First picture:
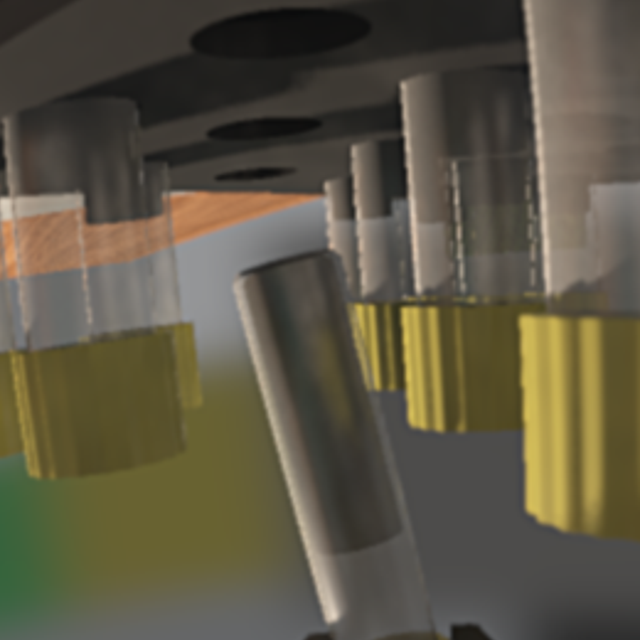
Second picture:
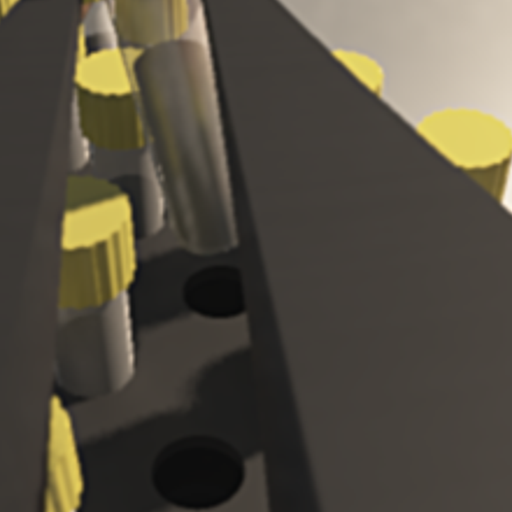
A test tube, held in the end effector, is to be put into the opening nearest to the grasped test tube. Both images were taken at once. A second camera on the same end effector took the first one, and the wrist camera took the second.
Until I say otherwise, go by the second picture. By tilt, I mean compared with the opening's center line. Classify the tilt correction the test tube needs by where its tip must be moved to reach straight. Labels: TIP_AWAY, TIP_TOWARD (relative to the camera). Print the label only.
TIP_TOWARD

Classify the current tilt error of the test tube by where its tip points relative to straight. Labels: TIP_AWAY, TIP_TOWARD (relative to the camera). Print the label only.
TIP_AWAY

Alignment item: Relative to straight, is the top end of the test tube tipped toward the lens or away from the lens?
The top end is tipped 3° toward the lens.

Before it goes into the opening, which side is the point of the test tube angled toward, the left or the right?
It's angled toward the right.

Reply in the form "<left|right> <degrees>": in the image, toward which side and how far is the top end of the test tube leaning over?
left 10

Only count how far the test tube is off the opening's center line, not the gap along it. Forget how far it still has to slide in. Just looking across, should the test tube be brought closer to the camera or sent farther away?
farther away

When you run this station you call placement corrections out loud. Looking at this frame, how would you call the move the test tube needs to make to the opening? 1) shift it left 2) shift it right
2
